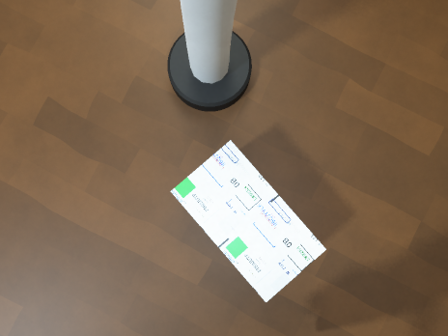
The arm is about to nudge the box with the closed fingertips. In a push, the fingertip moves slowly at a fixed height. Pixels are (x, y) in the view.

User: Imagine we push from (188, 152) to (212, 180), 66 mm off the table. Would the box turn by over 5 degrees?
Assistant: No
